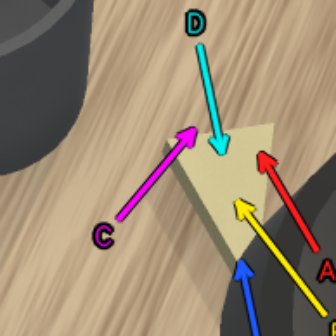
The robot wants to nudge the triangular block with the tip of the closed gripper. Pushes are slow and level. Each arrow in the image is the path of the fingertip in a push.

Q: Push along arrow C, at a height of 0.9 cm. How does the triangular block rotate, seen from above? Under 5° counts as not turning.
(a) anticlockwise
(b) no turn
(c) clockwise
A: c
